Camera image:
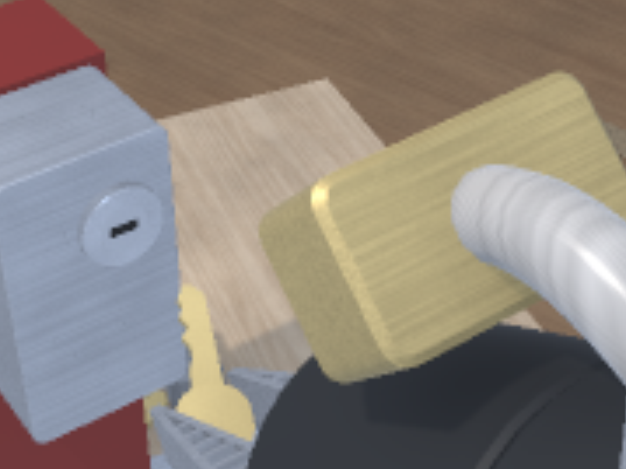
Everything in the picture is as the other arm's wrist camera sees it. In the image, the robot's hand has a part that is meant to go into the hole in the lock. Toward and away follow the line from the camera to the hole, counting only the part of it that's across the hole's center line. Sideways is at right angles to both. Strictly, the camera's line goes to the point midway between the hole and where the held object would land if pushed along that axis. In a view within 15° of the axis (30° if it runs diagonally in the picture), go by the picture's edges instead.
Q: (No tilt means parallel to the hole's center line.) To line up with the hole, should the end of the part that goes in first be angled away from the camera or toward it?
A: away

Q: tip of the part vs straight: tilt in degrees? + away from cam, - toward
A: -14°

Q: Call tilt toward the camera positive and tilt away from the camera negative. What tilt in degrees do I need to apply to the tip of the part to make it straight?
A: -14°

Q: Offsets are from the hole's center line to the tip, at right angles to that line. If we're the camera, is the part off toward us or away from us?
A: away from us

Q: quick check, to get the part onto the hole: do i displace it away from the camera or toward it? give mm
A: toward the camera, 3 mm

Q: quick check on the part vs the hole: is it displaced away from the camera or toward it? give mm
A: away from the camera, 3 mm

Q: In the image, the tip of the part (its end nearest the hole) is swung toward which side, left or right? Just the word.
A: right

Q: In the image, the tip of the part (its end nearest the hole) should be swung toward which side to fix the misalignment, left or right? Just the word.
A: left

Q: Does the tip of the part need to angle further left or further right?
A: Further left
